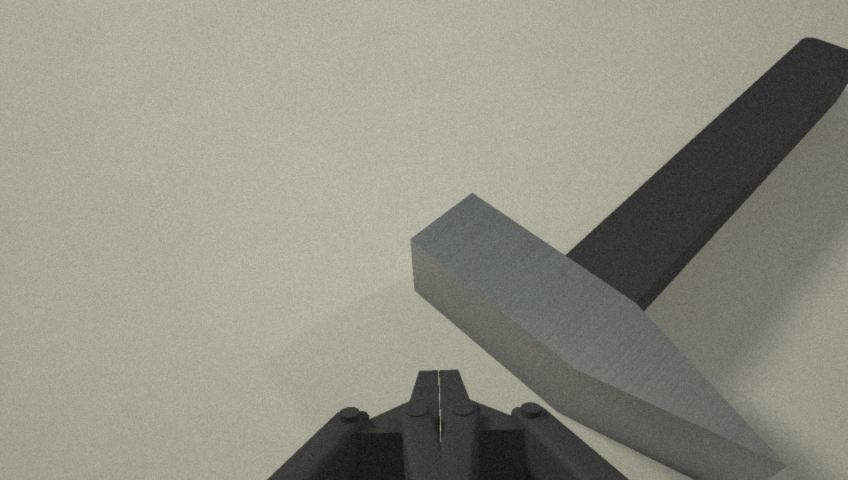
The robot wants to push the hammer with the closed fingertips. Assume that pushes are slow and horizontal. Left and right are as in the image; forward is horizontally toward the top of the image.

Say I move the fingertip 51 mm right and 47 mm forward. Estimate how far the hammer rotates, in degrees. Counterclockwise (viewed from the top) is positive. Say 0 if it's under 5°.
0
